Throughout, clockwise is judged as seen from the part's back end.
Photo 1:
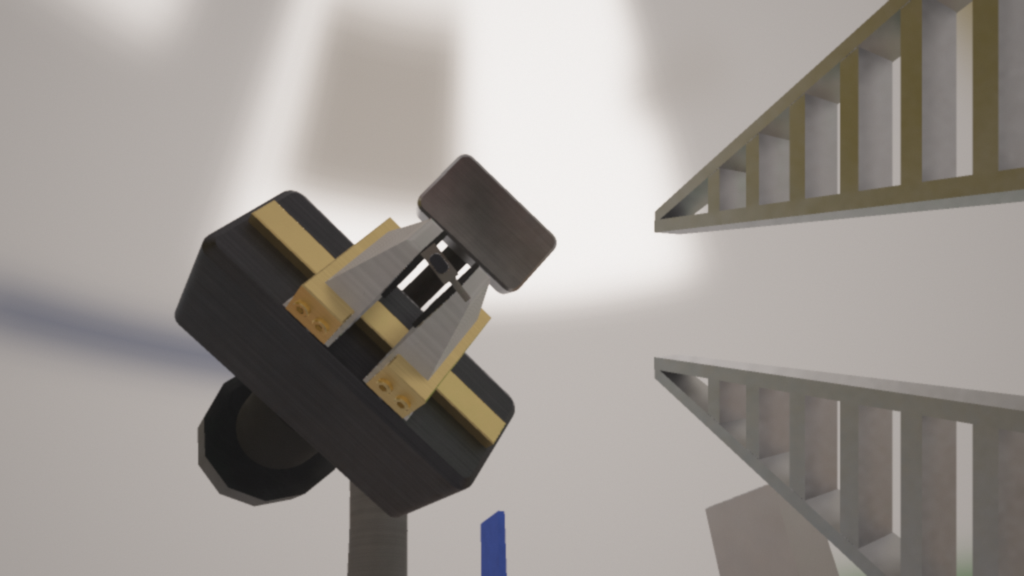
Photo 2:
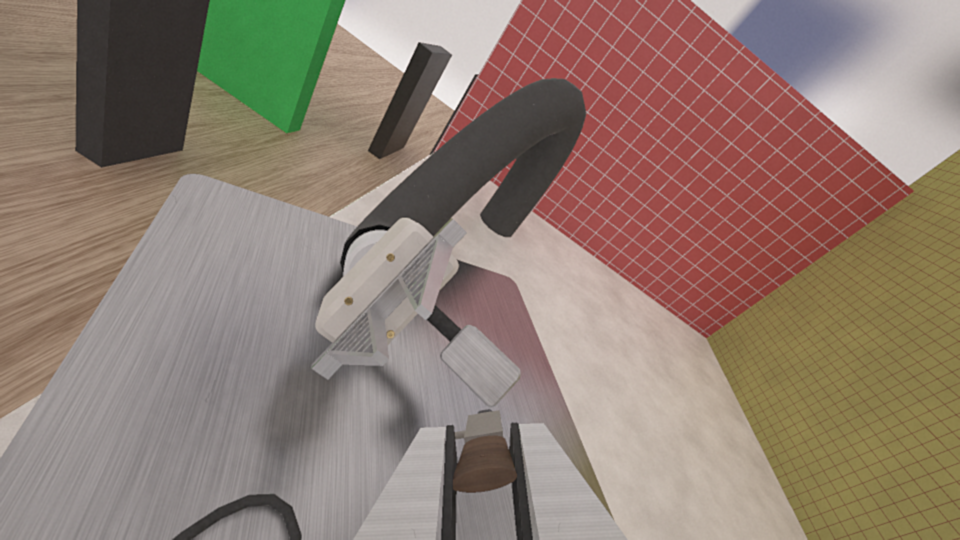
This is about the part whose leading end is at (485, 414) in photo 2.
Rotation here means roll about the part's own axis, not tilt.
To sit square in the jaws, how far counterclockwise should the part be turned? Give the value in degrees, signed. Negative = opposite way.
-7
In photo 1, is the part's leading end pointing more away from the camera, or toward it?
toward
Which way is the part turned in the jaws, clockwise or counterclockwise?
counterclockwise
